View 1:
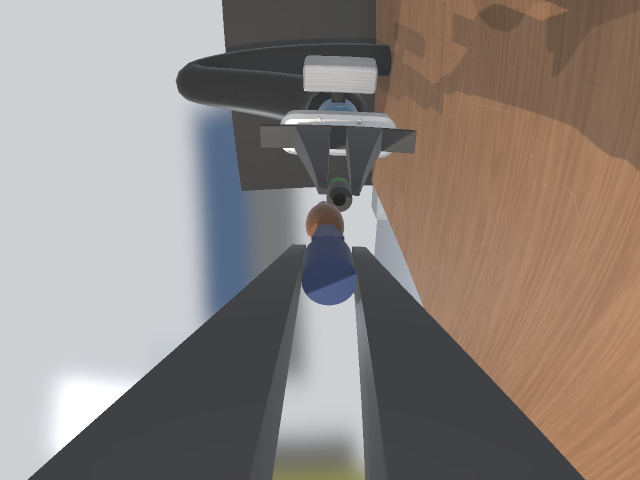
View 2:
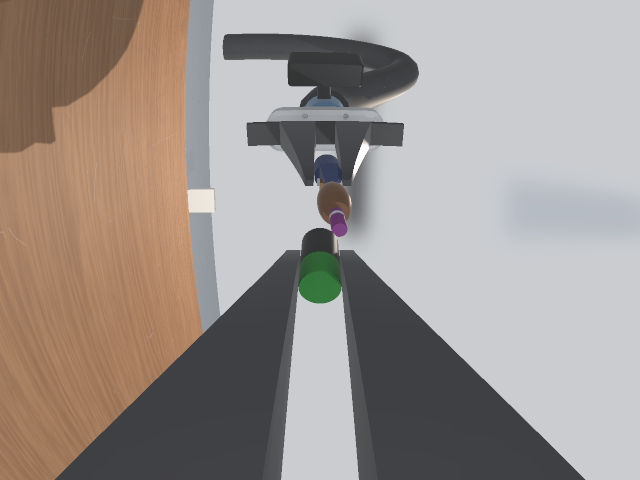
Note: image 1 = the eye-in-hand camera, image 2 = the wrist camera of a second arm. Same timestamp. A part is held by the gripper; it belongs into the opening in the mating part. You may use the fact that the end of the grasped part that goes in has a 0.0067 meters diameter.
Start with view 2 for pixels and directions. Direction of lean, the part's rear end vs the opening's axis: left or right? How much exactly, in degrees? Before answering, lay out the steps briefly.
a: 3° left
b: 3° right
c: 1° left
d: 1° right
Leading end at (339, 230)
50 mm back along its center line: (329, 182)
If it were straight, that would be at (334, 183)
The difference has a component of 5.0 px left
At about 1.86 px/mm, that's 5.0 / 1.86 = 2.7 mm
Its rear end leans asin(2.7 / 50) = 3° that way, so its leading end points right
So: a
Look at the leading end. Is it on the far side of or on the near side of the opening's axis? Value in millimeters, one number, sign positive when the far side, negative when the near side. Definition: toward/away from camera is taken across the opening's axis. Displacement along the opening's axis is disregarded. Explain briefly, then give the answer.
View 2: leading end at (339, 230), opening at (320, 243)
View 1: leading end at (323, 207), opening at (339, 199)
Let g be the gap along the axis, d the offset away from view 2's camera, and s the offset to the right in view 2
s ≈ 7.9 mm
In view 2 it looks 5.5 mm out along the axis: 0.54 g - 0.84 d + 0.05 s = 5.5
In view 1 it looks 3.4 mm out along the axis: 0.26 g + 0.95 d - 0.15 s = 3.4
Solving: g = 11.9 mm, d = 1.6 mm
So: +1.6
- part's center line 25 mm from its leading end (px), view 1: (324, 223)
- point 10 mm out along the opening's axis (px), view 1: (339, 204)
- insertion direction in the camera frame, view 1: [0.04, -0.37, 0.93]
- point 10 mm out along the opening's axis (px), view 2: (320, 230)
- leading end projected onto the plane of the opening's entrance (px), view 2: (341, 246)
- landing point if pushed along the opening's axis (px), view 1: (324, 201)
